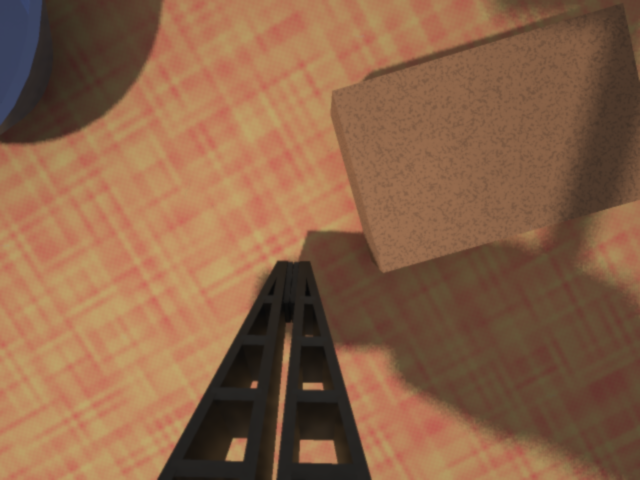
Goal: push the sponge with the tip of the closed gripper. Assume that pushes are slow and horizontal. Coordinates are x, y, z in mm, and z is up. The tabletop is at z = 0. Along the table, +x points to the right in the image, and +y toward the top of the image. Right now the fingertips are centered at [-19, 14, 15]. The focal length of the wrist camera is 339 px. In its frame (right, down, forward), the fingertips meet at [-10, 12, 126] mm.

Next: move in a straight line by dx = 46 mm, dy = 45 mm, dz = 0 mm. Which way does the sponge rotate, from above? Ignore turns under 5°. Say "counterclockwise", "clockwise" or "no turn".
clockwise

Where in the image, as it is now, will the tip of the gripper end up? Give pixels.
[421, 148]
